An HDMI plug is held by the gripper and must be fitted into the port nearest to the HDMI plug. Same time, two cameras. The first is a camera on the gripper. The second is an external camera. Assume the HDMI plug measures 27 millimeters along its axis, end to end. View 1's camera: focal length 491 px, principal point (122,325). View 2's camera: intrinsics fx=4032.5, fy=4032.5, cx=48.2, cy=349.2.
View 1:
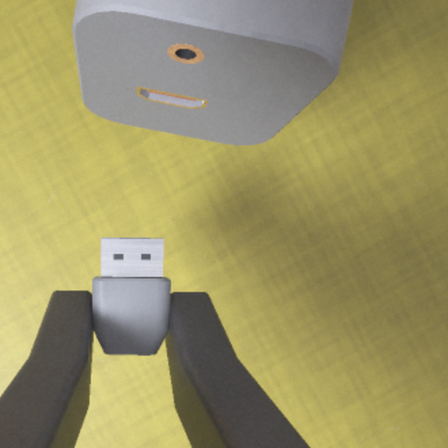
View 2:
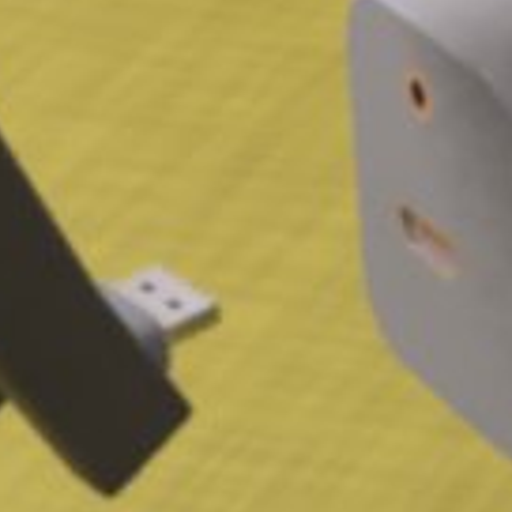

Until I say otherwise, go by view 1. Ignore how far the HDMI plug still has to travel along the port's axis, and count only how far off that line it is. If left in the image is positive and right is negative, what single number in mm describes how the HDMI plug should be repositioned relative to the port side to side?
-3 mm
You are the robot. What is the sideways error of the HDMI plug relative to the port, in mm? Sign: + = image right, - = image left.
-3 mm
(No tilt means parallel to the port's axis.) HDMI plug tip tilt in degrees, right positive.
-9
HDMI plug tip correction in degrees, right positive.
9
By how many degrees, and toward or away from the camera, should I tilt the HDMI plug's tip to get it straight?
5 degrees, away from the camera.
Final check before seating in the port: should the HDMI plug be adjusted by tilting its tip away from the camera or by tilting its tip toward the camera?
It should be adjusted by tilting its tip 5° away from the camera.
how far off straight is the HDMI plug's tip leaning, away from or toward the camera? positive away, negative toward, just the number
-5°
